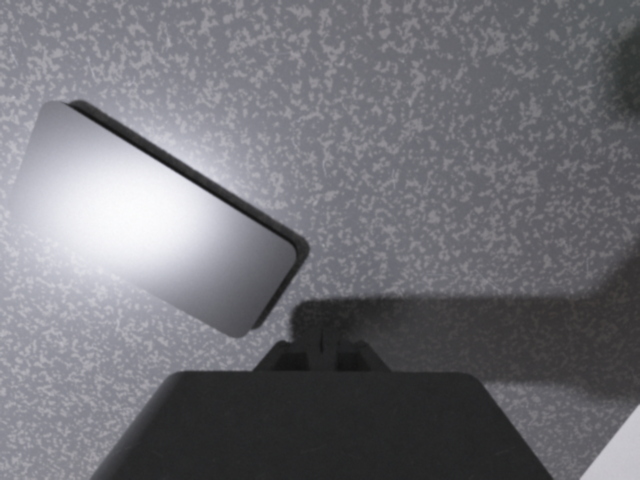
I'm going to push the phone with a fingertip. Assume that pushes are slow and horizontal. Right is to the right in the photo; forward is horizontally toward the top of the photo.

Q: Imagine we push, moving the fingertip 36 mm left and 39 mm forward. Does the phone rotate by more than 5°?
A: No.

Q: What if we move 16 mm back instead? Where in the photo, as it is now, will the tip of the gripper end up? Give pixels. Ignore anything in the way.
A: [321, 367]
